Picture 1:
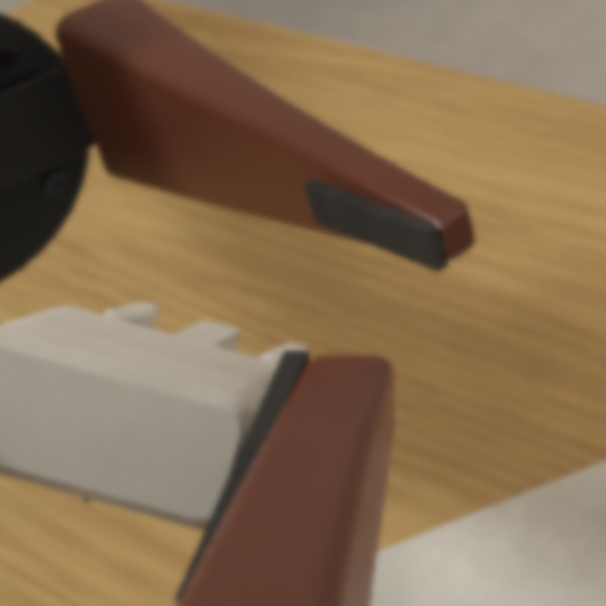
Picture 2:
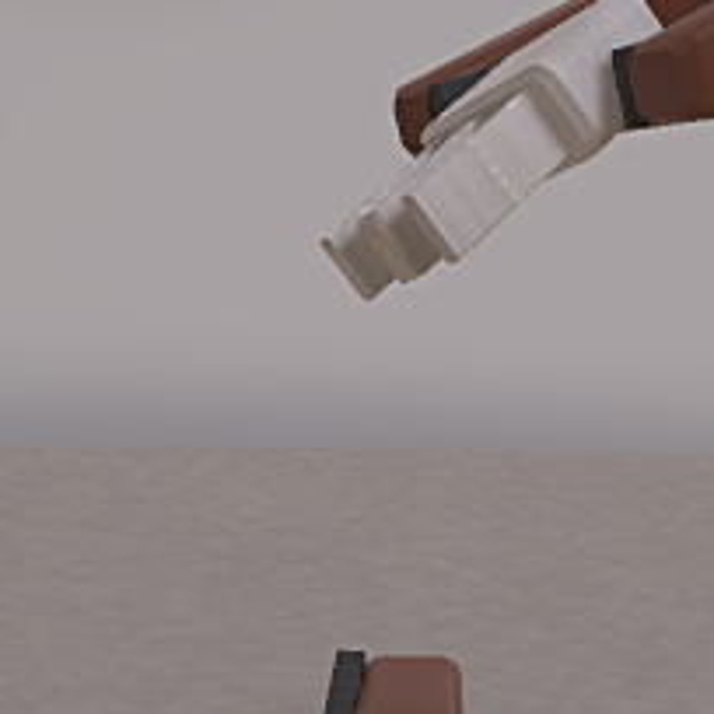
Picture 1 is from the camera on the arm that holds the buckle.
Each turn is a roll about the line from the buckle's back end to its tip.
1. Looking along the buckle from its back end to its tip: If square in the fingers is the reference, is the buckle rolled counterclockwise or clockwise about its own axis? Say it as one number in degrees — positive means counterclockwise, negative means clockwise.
-14
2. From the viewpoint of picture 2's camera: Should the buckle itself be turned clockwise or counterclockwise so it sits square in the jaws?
Clockwise
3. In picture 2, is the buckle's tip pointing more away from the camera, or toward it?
Toward
